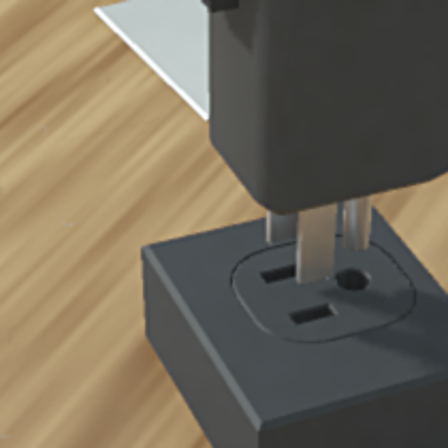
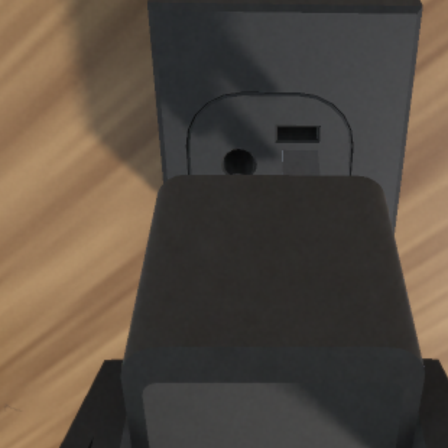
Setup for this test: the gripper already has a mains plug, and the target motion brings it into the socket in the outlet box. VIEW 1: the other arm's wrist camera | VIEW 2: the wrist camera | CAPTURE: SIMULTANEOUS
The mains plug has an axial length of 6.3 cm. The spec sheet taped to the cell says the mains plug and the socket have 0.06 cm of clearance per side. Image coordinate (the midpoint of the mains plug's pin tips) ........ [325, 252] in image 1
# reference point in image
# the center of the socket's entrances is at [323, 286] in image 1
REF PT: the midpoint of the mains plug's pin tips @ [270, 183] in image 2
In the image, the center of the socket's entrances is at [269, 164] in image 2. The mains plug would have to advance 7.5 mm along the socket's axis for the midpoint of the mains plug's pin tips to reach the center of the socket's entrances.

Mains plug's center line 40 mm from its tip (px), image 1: [336, 41]
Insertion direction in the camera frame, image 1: [-0.05, 0.69, 0.72]
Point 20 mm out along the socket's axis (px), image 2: [270, 221]
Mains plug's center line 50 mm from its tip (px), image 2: [272, 374]
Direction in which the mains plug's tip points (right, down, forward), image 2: [-0.02, -0.63, 0.78]
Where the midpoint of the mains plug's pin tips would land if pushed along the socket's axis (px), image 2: [270, 164]
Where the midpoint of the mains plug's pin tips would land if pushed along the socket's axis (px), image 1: [323, 287]

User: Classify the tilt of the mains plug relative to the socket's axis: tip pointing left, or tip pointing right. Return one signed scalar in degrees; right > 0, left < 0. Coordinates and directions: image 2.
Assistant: 0

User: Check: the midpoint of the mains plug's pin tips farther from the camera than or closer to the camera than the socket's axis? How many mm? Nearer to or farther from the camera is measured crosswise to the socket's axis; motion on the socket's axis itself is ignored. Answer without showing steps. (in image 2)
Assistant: Closer, 0.1 mm

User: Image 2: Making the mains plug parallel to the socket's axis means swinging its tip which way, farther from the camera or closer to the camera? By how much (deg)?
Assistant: 0 degrees
